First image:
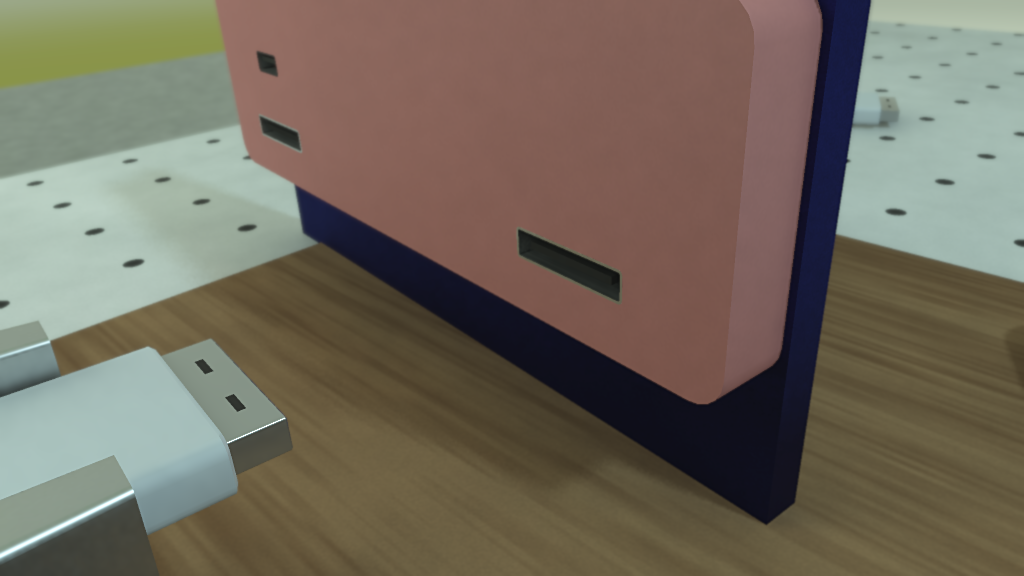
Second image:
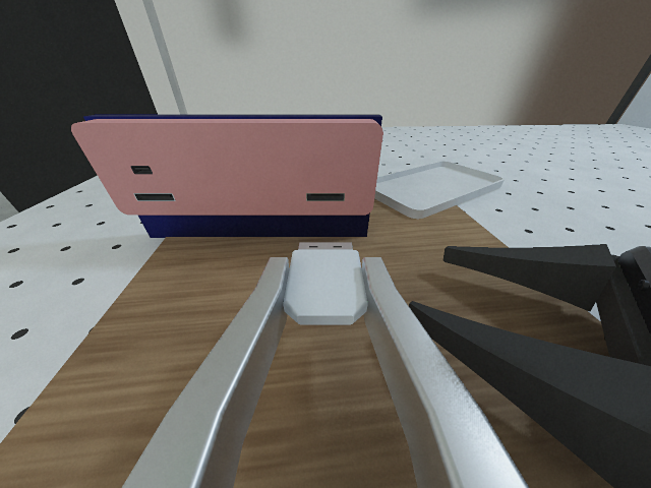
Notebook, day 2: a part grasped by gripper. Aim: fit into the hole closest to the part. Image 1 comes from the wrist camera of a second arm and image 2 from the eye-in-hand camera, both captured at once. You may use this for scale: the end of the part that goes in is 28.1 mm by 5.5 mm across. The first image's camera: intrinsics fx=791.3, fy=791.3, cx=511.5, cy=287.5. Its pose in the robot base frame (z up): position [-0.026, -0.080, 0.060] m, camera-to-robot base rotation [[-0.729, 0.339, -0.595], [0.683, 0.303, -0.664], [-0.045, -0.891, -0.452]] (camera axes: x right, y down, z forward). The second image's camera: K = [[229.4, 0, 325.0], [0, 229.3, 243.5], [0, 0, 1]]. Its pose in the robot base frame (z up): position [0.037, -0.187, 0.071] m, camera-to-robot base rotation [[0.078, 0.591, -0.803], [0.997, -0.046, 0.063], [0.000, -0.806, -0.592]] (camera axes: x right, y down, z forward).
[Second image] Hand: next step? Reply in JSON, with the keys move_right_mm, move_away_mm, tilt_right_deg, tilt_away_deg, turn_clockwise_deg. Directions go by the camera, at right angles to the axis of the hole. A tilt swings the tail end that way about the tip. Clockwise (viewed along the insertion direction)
{"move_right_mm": 0.0, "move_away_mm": 0.1, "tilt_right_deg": 0, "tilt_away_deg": 0, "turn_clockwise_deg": 0}
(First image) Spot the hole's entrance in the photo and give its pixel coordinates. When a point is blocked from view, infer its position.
(565, 263)
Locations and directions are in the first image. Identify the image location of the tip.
(249, 389)
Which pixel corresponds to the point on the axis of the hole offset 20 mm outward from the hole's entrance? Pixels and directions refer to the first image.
(481, 297)
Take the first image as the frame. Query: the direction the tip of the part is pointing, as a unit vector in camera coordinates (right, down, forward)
[0.78, -0.31, 0.54]
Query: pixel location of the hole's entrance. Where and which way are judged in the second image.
(325, 197)
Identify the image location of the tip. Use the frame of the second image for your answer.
(325, 246)
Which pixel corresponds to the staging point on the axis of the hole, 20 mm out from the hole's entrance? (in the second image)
(325, 209)
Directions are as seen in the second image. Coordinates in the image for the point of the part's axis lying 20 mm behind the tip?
(325, 271)
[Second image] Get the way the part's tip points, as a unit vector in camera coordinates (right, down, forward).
[0.00, -0.59, 0.81]
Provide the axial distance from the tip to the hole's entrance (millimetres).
62.2
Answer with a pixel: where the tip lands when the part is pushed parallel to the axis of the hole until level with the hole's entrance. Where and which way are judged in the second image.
(325, 197)
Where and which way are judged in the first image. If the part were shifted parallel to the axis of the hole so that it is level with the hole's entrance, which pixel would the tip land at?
(566, 263)
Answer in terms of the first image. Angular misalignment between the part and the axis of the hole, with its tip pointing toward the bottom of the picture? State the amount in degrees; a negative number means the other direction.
0
